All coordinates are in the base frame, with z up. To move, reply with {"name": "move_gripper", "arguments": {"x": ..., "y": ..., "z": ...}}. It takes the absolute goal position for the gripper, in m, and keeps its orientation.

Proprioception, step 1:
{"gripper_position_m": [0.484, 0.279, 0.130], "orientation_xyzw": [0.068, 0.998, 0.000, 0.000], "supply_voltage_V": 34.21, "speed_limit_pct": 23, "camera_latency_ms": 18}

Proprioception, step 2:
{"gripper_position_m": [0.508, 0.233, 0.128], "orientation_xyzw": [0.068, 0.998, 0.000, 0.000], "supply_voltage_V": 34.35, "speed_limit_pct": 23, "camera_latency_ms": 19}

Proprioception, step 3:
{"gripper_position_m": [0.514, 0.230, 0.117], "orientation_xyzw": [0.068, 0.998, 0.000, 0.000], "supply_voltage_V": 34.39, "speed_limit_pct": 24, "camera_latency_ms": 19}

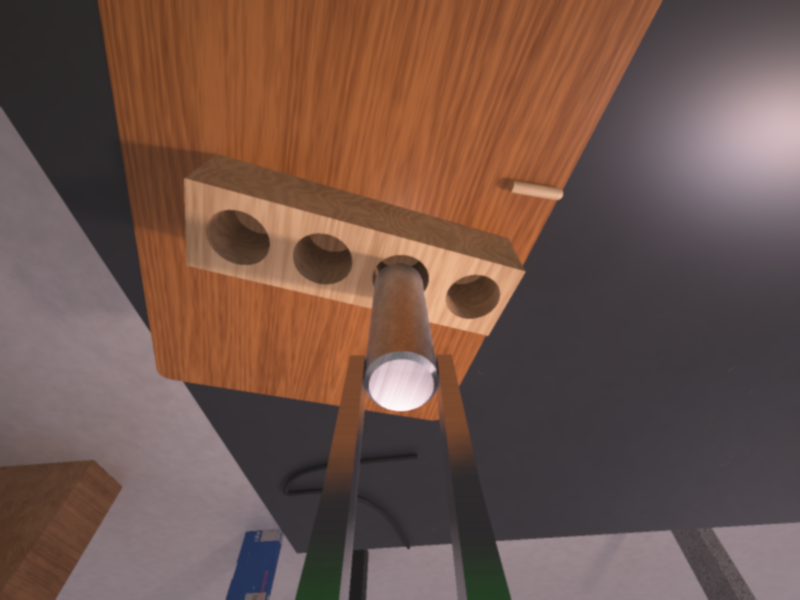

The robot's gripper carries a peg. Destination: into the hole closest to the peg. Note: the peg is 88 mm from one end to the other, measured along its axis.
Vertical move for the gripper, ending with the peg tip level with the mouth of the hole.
{"name": "move_gripper", "arguments": {"x": 0.514, "y": 0.230, "z": 0.115}}
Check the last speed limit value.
24%
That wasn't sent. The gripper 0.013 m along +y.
{"name": "move_gripper", "arguments": {"x": 0.514, "y": 0.243, "z": 0.117}}
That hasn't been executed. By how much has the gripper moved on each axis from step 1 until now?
[0.030, -0.049, -0.013]
